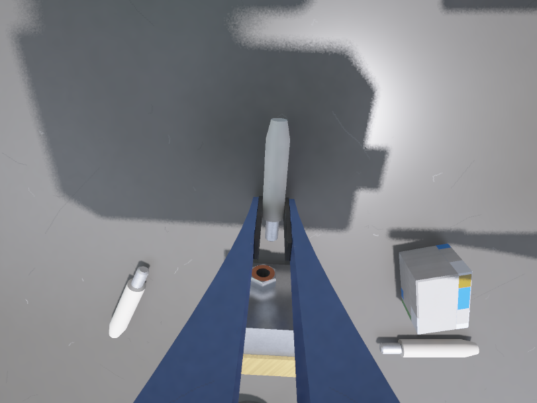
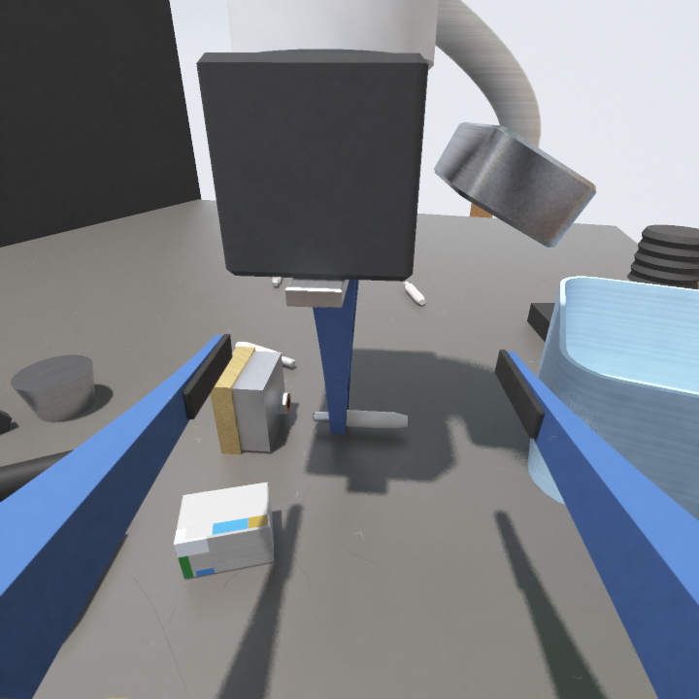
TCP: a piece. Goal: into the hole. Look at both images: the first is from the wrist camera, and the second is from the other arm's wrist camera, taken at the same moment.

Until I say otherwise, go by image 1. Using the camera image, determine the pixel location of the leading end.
[271, 239]
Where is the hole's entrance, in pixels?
[263, 272]
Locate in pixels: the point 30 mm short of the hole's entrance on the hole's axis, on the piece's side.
[266, 211]
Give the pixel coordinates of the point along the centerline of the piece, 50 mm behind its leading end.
[279, 120]
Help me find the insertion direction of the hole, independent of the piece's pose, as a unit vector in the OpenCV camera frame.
[-0.05, 0.89, 0.46]
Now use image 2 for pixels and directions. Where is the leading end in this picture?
[313, 416]
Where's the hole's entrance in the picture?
[288, 403]
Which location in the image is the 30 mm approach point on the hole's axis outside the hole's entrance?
[344, 406]
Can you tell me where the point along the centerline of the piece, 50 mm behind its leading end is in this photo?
[406, 421]
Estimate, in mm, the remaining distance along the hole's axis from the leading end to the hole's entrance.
13.7 mm
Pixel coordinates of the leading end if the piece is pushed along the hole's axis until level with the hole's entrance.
[288, 414]
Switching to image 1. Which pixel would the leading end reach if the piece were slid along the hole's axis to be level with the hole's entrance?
[269, 264]
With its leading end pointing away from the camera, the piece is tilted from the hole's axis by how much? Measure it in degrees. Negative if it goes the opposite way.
0
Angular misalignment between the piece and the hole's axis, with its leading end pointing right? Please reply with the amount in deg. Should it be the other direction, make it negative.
0
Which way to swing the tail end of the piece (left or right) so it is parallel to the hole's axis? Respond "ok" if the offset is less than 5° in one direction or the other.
ok
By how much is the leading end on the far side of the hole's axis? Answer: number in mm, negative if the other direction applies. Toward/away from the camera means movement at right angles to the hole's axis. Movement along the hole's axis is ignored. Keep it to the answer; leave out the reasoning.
5.8
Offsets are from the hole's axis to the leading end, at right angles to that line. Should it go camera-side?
Yes.
